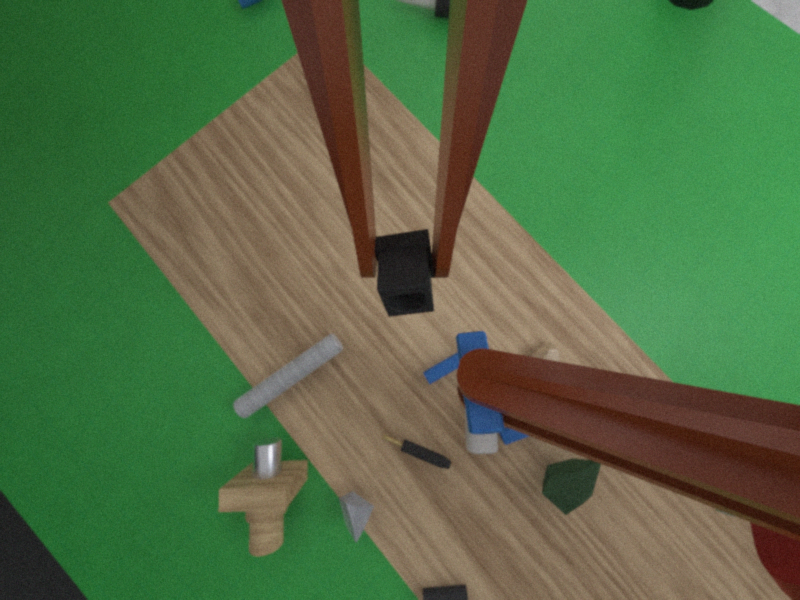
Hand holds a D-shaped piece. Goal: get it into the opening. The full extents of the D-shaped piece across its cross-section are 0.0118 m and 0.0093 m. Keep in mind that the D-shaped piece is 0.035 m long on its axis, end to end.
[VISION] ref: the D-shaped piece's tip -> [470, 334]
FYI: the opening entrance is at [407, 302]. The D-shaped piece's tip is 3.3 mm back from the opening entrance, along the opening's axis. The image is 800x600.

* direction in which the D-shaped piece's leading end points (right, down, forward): [-0.04, -0.86, 0.52]
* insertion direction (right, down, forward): [-0.03, -0.82, 0.57]
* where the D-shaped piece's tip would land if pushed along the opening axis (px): [469, 327]
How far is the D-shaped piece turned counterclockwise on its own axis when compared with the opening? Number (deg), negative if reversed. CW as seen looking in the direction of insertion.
-1
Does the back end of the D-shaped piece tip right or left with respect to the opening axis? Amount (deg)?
0 degrees
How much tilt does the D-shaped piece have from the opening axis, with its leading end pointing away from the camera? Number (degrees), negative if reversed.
-4
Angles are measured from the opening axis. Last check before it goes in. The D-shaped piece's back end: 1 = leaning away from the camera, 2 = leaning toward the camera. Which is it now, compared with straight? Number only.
1
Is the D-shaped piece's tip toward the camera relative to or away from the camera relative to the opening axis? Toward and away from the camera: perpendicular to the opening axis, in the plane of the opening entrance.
away
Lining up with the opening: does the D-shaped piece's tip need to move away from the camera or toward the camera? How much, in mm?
toward, 22.8 mm
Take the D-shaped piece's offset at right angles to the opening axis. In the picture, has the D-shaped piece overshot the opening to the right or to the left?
It has overshot to the right.
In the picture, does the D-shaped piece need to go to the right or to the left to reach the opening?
It needs to go to the left.
